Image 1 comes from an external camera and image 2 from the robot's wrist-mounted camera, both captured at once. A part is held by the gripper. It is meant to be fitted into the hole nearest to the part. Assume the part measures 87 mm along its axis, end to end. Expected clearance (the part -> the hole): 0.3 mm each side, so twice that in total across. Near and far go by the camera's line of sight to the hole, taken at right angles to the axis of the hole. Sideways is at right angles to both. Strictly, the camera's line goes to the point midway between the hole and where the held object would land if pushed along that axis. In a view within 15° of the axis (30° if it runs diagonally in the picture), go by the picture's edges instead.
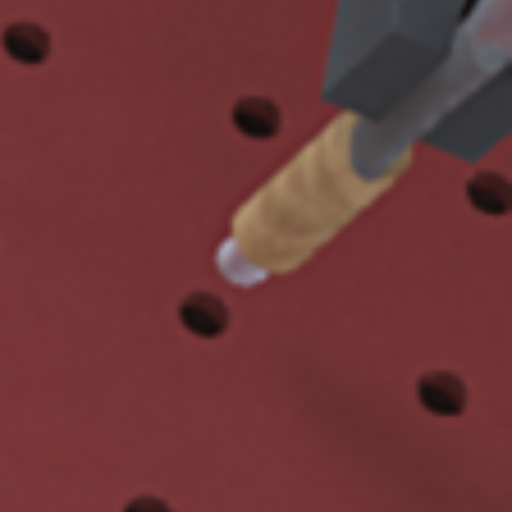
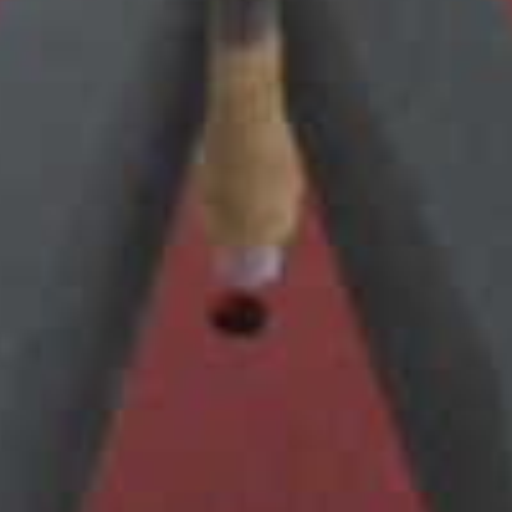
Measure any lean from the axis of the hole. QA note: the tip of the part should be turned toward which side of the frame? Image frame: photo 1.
Right

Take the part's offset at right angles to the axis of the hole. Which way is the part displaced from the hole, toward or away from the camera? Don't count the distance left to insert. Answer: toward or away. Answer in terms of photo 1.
away

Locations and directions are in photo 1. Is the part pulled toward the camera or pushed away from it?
pushed
